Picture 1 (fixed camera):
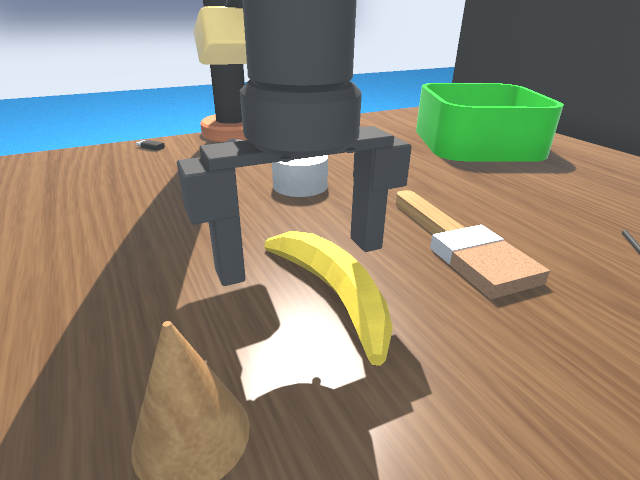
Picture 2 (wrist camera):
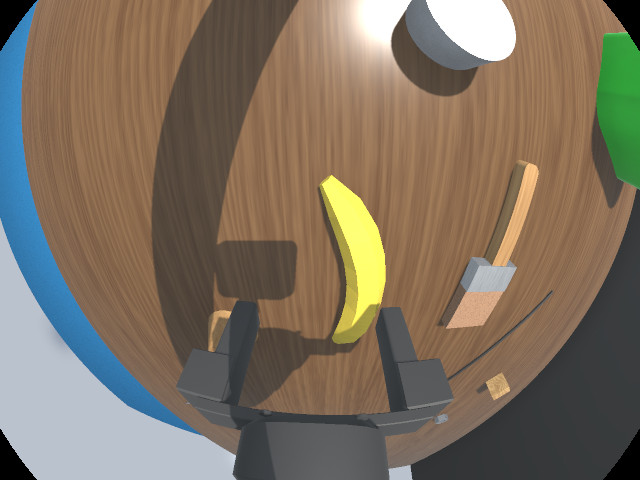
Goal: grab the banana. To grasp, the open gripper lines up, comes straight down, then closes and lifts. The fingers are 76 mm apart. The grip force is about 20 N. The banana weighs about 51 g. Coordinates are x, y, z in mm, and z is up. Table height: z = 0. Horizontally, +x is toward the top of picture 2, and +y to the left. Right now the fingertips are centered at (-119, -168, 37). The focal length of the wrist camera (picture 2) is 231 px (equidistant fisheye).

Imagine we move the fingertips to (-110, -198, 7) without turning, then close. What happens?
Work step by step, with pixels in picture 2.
Open fingertips: (307, 276) and (410, 278)
Their height above the table: 7 mm
Way in: clear.
The fingers overlap it by 17 mm from their tips.
Width at the pads: 28 mm
Once gripped, the pads press on it about 5° from head-on.
Weight: about 51 g
Center of mass: (358, 283), 5 mm horizontally from the middle of where it's gripped
The pads can hold that.
Answer: It's held firmly, and lifts cleanly.

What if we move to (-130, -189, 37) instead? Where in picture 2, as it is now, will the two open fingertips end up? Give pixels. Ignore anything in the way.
(291, 326) and (404, 327)

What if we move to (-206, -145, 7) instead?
(258, 350) and (335, 355)

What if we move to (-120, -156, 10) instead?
(251, 287) and (354, 292)

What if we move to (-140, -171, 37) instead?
(267, 334) and (376, 338)

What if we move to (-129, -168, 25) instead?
(264, 311) and (372, 316)

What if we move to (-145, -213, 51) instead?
(327, 358) and (434, 352)
